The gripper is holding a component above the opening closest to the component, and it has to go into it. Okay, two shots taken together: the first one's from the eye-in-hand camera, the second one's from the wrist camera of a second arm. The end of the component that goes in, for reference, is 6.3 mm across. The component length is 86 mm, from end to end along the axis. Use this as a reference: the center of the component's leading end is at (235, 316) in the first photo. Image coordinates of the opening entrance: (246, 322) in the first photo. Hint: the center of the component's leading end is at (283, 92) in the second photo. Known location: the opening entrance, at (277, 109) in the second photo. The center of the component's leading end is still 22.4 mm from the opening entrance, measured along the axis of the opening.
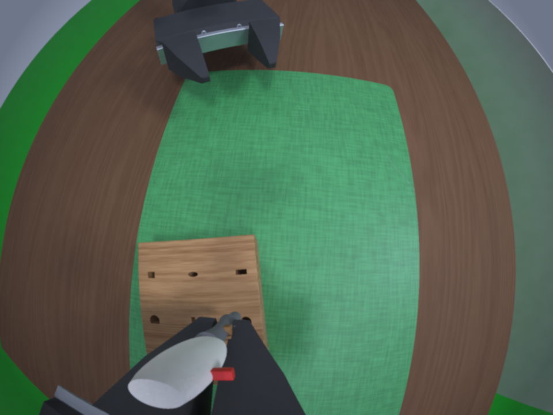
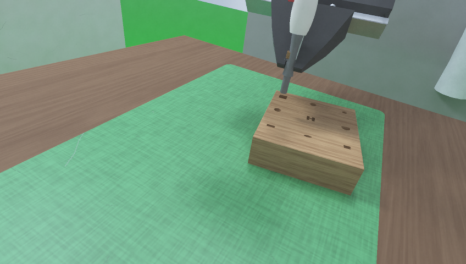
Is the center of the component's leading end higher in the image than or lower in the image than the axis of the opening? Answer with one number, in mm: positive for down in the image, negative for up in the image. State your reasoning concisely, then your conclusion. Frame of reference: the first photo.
Leading end at (235, 316), opening at (246, 322)
Gap along the axis ≈ 22.4 mm
Pushed straight in, it lands at (241, 310)
Its miss has a component of 11.5 px up in the image
Scale that way ≈ 1.52 px/mm
Offset = 11.5 / 1.52 = 7.6 mm
=> -7.6
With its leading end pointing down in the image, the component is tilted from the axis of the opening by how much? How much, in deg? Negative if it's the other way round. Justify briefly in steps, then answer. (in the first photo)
Leading end at (235, 316)
50 mm back along its center line: (207, 344)
If it were straight, that would be at (207, 344)
The difference has a component of 0.6 px down in the image
At about 2.79 px/mm, that's 0.6 / 2.79 = 0.2 mm
Its rear end leans asin(0.2 / 50) = 0° that way
=> 0
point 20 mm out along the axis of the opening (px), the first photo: (241, 329)
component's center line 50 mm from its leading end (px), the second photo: (297, 35)
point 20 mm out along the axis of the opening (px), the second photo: (282, 91)
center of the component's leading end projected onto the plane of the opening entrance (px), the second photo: (278, 113)
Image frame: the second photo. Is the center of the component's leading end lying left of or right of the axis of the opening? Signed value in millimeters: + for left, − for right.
-1.3
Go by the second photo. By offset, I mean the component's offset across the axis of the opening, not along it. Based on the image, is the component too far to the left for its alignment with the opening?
No
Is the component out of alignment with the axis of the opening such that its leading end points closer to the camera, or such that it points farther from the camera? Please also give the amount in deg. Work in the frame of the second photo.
0 deg
